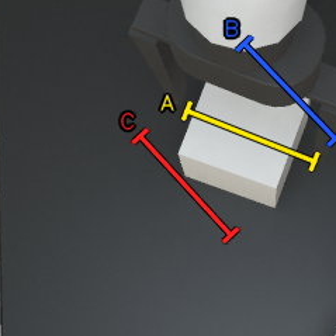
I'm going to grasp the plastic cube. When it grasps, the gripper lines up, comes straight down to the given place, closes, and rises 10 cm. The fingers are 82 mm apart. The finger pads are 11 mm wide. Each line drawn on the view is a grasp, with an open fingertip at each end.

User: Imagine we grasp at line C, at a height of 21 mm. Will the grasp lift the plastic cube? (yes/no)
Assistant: no
